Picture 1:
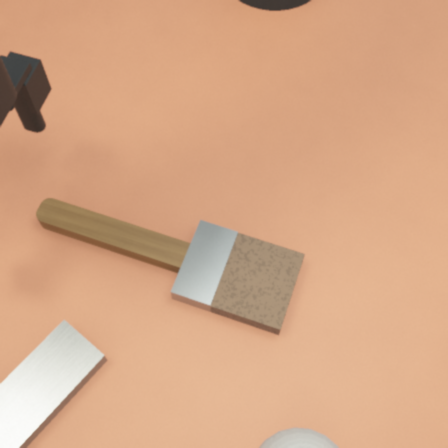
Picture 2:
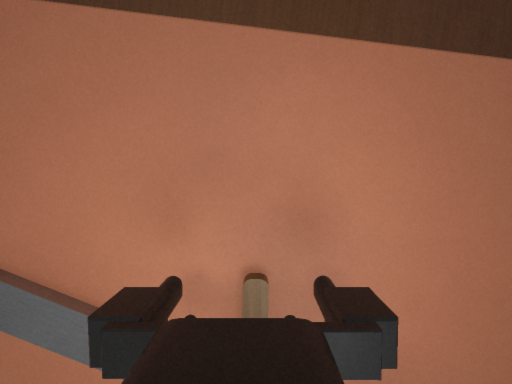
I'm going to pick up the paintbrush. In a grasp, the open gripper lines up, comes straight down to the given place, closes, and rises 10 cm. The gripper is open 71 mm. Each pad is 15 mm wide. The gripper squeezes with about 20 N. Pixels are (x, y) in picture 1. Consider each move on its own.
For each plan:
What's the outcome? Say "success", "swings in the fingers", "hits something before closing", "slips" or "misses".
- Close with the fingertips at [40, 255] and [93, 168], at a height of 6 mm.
success
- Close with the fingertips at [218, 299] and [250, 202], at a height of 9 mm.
hits something before closing
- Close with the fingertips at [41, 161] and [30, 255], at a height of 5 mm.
slips
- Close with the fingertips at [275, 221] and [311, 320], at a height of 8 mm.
slips
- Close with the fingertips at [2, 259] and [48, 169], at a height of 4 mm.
misses
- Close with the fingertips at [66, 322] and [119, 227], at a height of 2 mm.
hits something before closing
